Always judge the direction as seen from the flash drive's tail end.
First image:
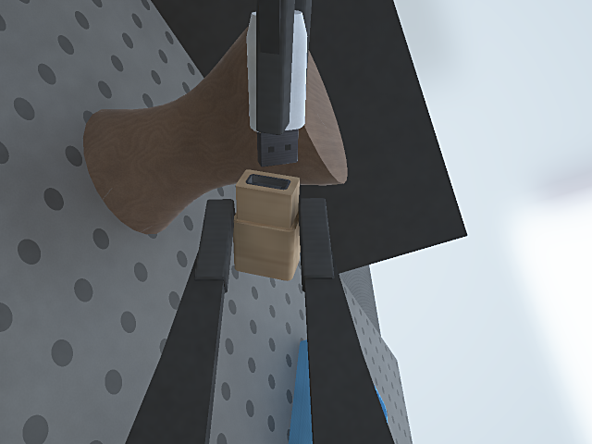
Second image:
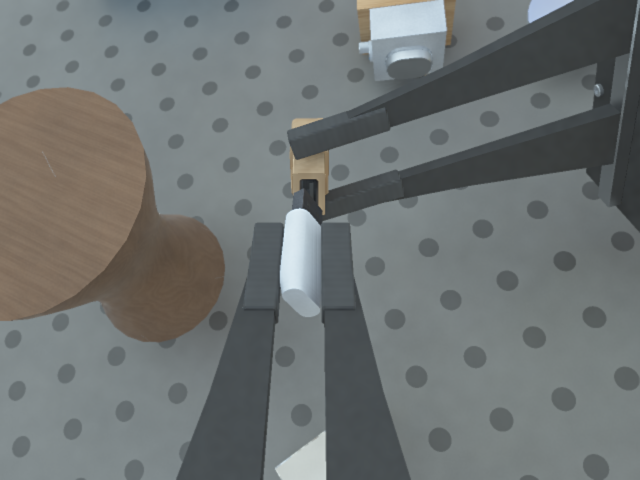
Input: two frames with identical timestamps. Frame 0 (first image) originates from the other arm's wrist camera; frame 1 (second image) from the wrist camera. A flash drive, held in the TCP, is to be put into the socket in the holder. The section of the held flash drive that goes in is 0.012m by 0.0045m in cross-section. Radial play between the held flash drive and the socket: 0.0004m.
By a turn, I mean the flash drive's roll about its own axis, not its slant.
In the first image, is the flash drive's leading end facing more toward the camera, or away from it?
away
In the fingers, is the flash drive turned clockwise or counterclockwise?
counterclockwise
